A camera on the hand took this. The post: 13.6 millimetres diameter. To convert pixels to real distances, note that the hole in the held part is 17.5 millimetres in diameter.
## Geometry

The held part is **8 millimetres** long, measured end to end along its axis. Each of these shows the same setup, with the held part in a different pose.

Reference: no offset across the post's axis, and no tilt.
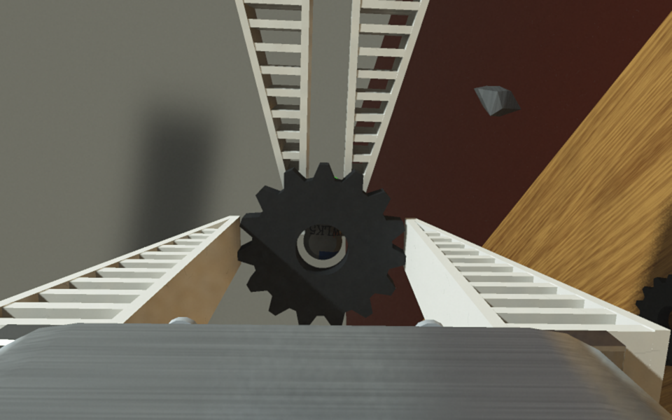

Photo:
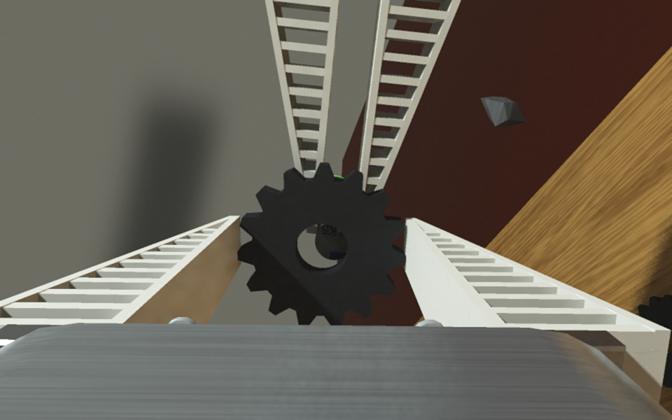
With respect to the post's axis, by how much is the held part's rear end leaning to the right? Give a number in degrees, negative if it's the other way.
-1

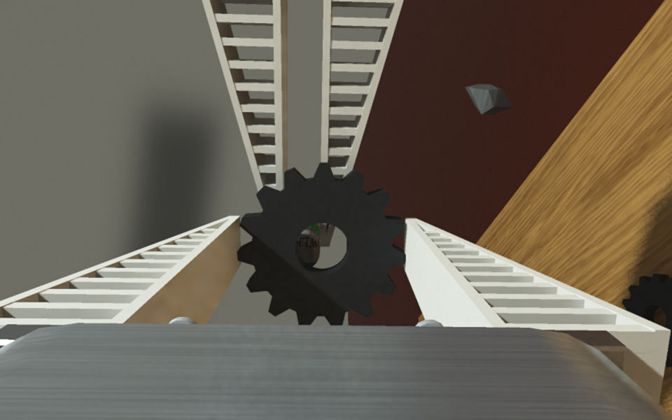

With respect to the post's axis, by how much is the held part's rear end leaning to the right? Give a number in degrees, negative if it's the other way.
1

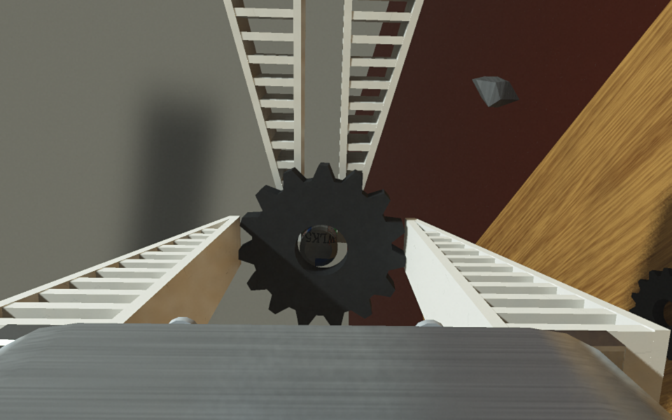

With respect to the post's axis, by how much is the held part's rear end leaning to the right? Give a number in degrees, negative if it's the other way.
-3

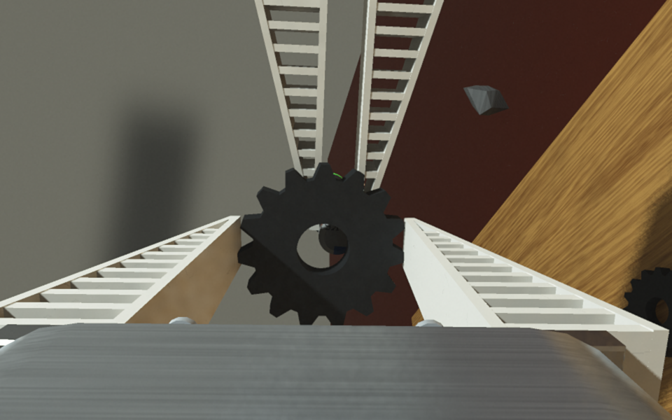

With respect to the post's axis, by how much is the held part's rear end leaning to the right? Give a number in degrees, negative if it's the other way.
4
